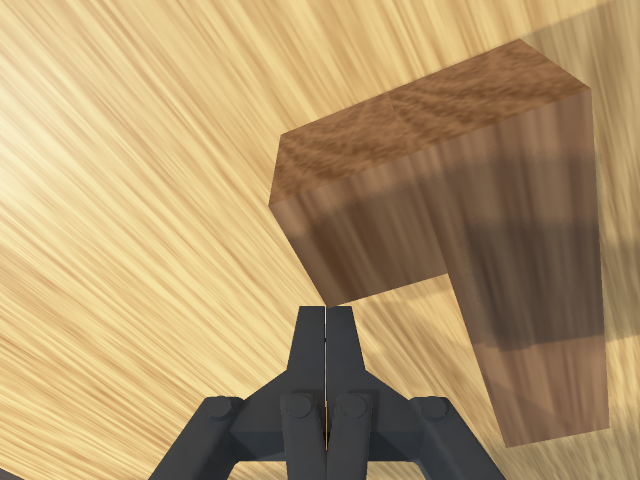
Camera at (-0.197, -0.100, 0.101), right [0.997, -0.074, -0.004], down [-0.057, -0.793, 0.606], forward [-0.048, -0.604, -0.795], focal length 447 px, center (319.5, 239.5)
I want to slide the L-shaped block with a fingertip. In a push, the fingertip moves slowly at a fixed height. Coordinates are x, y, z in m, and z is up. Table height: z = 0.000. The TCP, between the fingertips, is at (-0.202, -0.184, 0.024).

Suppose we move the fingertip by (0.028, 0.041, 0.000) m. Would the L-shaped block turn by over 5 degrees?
Yes.

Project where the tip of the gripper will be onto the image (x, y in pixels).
(457, 170)

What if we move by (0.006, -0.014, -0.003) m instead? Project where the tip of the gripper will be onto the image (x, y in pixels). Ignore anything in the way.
(349, 348)

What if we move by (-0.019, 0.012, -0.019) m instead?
(251, 240)

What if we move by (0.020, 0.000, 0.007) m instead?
(409, 339)

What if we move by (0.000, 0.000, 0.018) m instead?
(325, 382)

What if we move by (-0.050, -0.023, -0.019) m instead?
(174, 334)

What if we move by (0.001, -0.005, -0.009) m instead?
(328, 307)

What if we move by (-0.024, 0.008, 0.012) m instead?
(217, 342)
